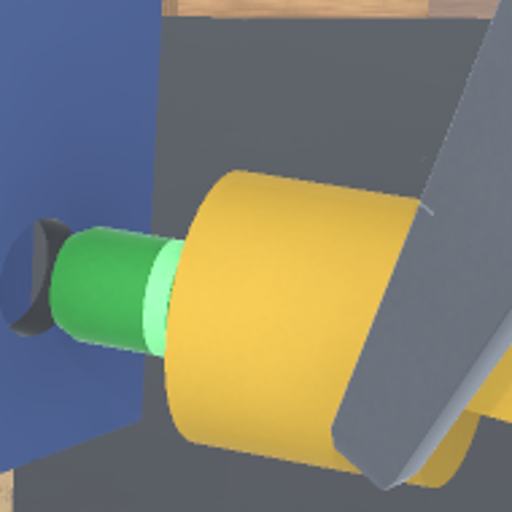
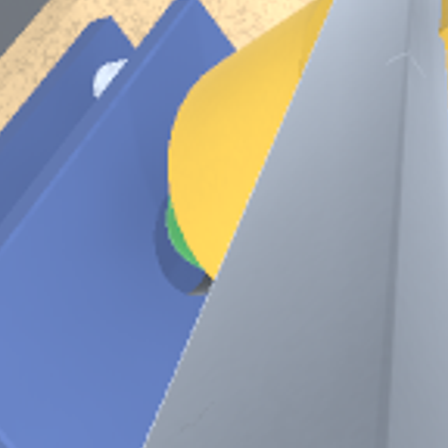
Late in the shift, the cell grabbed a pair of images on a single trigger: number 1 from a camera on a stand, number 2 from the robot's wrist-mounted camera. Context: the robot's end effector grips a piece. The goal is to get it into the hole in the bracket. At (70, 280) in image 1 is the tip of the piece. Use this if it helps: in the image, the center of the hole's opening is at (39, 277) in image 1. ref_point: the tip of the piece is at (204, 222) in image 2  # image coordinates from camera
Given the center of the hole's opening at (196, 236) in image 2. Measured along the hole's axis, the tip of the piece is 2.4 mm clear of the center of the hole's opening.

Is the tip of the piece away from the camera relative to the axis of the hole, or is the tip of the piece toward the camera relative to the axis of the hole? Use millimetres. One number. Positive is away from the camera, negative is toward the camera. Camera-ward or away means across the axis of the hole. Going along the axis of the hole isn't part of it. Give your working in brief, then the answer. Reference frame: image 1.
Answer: Image 1: tip at (70, 280), hole at (39, 277)
Image 2: tip at (204, 222), hole at (196, 236)
Let g be the gap along the axis, d the offset away from image 1's camera, and s the offset downward in image 1
s ≈ -0.5 mm
In image 1 it looks 2.8 mm out along the axis: 0.79 g + 0.61 d = 2.8
In image 2 it looks -1.2 mm across the axis (down is positive): -0.94 d - 0.34 s = -1.2
Solving: g = 2.4 mm, d = 1.5 mm
Answer: 1.5
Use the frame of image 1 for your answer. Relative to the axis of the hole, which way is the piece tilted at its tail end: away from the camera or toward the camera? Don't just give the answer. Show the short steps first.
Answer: Tip at (70, 280)
20 mm back along its center line: (273, 316)
If it were straight, that would be at (246, 328)
The difference has a component of 29.1 px away from the camera
At about 6.16 px/mm, that's 29.1 / 6.16 = 4.7 mm
Its tail end leans asin(4.7 / 20) = 14° that way, so its tip points toward the camera
Answer: Away
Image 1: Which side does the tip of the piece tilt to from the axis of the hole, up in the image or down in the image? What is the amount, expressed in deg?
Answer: Down, 5°
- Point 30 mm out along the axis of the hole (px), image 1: (306, 351)
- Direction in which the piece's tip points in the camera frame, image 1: [-0.95, -0.16, 0.28]
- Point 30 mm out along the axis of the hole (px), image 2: (411, 204)
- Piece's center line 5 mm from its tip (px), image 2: (229, 208)
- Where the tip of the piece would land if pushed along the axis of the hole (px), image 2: (188, 224)
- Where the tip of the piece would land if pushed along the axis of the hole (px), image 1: (50, 275)
